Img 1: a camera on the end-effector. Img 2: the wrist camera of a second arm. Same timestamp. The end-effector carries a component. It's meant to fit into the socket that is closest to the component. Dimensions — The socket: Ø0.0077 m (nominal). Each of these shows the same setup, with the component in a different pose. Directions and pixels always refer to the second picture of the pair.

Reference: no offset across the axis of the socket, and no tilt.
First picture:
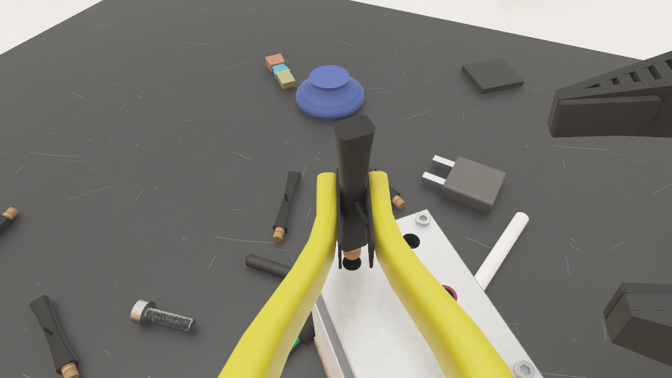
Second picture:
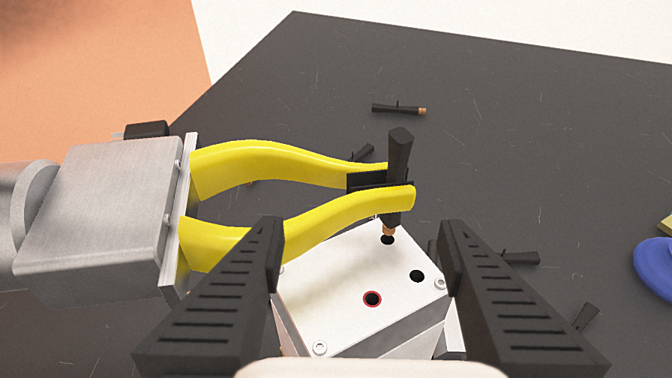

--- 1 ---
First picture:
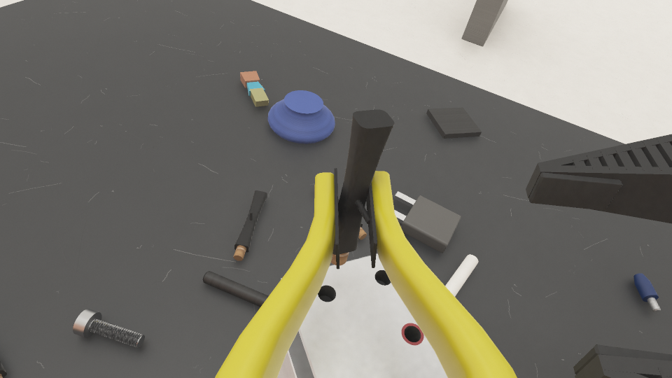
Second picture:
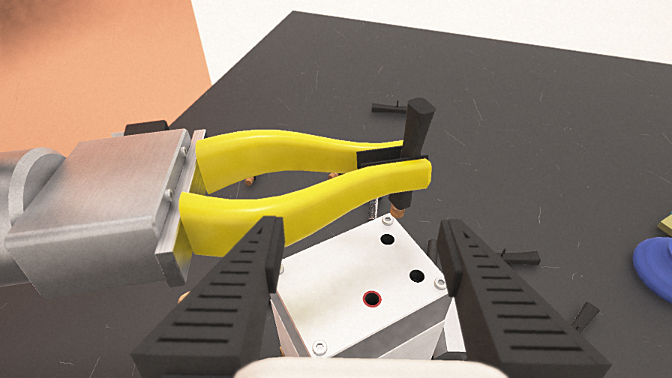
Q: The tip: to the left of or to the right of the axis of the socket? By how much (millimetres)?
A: Right, 2.9 mm

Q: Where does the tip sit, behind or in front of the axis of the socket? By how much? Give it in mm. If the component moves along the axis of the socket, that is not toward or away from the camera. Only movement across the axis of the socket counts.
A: In front, 0.1 mm

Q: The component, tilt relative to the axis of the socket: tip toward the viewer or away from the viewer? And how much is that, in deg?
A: Toward, 1 deg
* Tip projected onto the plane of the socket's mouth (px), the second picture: (392, 240)

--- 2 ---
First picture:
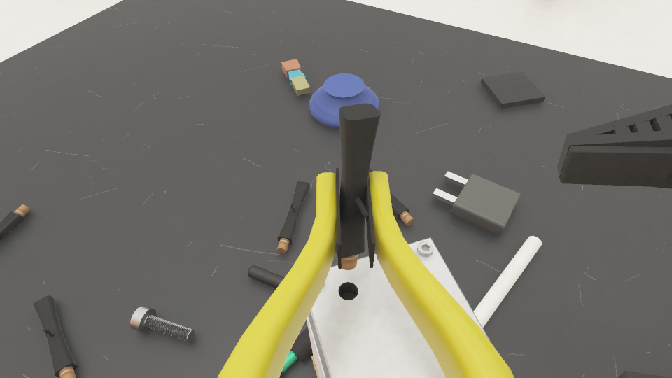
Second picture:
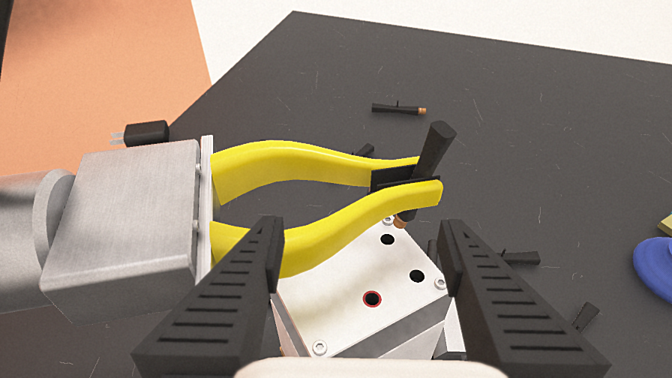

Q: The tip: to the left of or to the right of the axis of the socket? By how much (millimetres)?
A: Right, 5.0 mm

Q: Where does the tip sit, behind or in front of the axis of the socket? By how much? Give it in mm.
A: Behind, 2.3 mm
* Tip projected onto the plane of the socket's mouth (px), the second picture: (397, 237)

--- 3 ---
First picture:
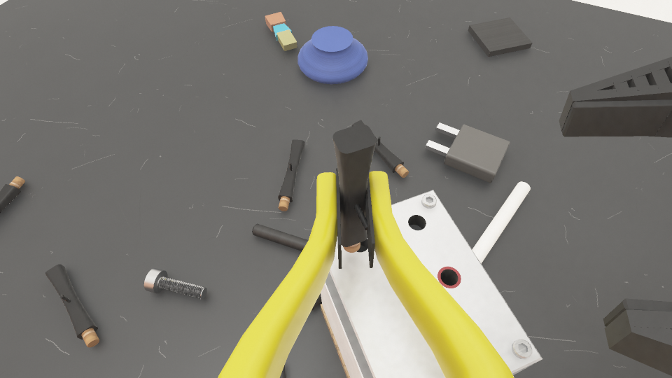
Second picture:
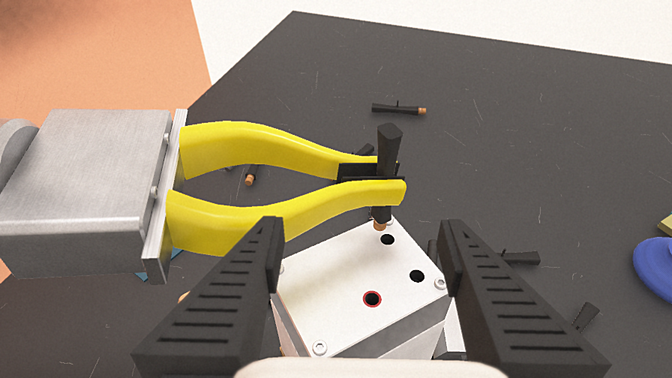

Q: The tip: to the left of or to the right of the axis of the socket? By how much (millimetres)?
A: Left, 5.0 mm

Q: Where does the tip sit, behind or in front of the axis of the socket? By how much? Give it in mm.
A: Behind, 2.4 mm

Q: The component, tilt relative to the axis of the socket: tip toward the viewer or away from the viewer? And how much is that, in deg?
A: 0 deg
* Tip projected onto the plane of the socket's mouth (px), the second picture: (378, 234)
